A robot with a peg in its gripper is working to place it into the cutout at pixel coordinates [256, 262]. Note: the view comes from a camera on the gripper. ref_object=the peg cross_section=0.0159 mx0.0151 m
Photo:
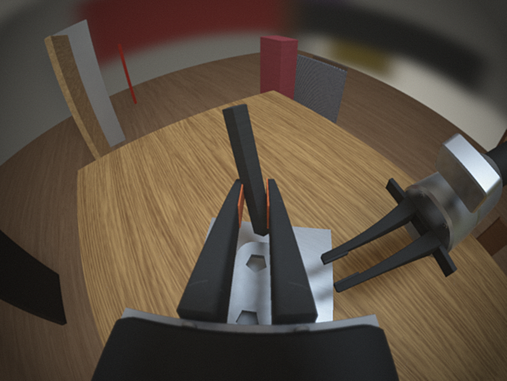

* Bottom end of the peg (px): (263, 230)
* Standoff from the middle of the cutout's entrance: 9.4 mm
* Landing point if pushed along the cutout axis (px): (263, 235)
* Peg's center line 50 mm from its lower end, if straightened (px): (265, 188)
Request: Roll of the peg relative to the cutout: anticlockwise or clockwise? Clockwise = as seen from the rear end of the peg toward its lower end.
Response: Anticlockwise
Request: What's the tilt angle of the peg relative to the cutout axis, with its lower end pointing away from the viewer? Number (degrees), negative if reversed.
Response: -20
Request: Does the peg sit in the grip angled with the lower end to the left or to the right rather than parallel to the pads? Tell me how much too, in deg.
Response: Right, 11 degrees
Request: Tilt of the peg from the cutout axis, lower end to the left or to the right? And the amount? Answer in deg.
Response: Right, 12 degrees
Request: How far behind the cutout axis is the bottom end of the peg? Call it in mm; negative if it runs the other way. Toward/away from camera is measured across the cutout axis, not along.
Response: +24.8
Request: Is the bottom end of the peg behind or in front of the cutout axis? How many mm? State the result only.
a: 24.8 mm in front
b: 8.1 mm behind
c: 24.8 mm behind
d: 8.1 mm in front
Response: c
